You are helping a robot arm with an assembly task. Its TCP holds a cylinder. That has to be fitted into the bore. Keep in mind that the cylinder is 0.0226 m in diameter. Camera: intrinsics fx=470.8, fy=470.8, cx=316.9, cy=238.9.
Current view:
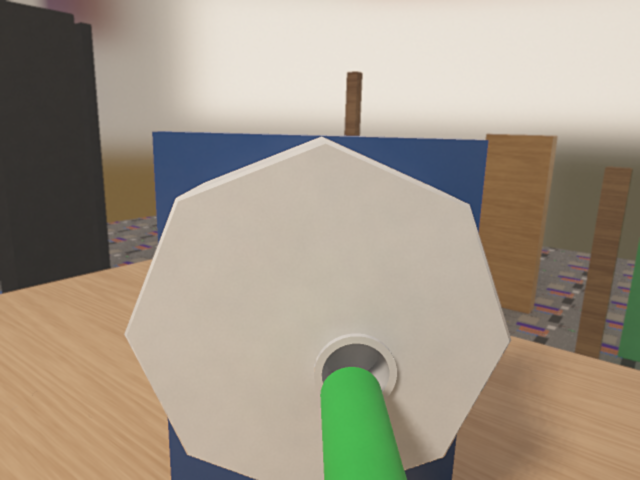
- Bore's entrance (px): (355, 374)
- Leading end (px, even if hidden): (350, 393)
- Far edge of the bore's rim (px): (360, 404)
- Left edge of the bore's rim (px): (322, 380)
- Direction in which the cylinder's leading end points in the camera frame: [-0.02, -0.23, 0.97]
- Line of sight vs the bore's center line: 30°
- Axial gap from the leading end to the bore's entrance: 9 mm
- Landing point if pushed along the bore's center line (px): (348, 380)
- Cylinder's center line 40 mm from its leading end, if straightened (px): (363, 470)
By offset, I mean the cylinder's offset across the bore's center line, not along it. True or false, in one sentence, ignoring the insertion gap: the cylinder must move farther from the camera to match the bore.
False, it must not move farther from the camera.
